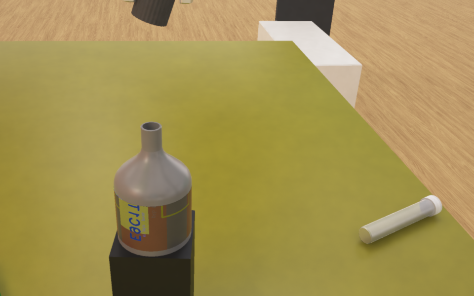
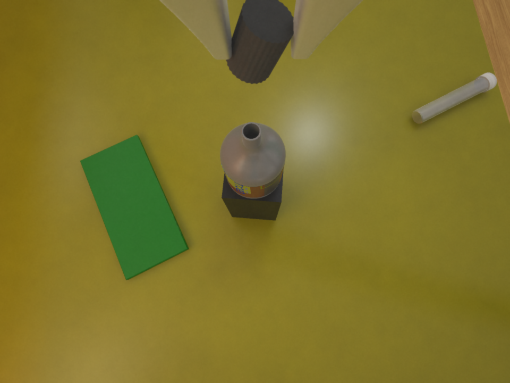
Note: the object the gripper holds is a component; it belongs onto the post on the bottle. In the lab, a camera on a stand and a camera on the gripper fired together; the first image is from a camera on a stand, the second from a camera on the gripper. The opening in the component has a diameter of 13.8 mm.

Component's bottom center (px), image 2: [249, 62]
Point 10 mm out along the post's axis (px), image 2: [250, 123]
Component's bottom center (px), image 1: [149, 18]
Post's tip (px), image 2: [251, 131]
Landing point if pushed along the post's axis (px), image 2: [252, 131]
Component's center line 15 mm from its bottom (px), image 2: [261, 34]
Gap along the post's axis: 61.0 mm
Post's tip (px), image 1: [151, 126]
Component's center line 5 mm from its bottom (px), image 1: [152, 9]
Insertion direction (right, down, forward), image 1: [-0.05, 0.87, 0.49]
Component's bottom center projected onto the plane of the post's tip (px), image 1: [152, 126]
